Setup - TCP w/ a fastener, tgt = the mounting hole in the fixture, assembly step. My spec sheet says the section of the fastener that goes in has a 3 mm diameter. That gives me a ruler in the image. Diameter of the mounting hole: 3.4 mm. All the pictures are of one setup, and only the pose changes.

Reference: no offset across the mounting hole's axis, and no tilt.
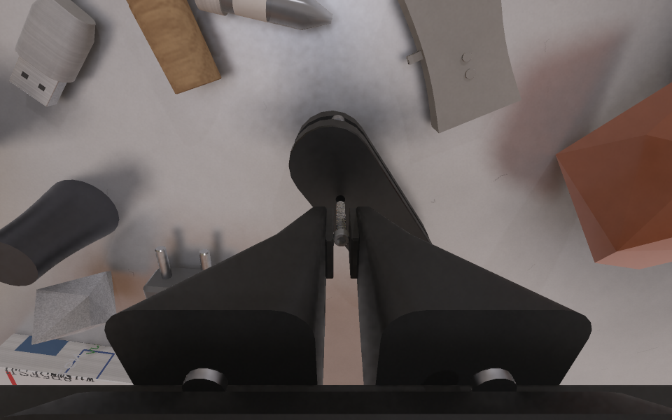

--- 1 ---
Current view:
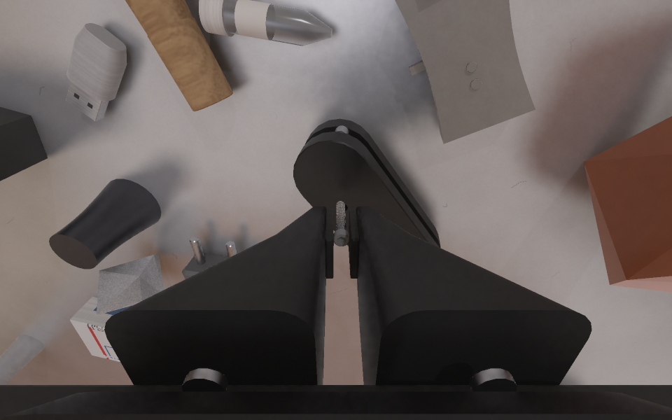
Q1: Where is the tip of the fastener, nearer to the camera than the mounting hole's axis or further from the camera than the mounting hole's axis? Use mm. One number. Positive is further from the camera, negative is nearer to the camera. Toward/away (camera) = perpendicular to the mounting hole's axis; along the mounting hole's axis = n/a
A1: -5.4

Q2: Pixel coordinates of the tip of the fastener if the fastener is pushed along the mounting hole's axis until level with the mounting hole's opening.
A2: [342, 195]

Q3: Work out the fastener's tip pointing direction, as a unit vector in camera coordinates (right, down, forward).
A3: [0.00, -0.50, 0.87]

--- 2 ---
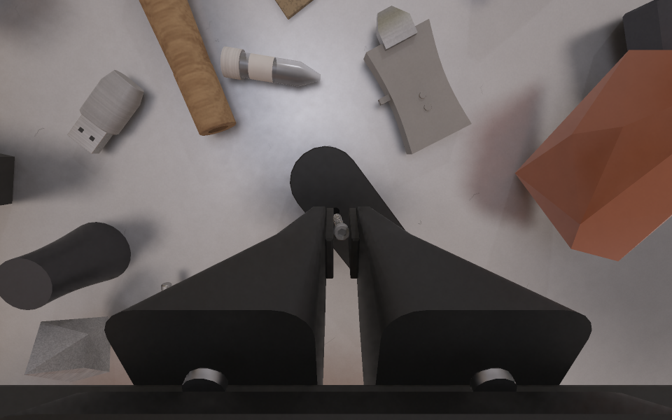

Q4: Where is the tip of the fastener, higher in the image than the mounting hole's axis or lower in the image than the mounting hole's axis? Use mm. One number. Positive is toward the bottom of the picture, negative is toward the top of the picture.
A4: -1.0

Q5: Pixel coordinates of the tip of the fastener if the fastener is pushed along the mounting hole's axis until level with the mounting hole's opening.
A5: [335, 209]

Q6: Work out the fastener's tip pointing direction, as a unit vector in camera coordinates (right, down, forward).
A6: [-0.06, -0.18, 0.98]
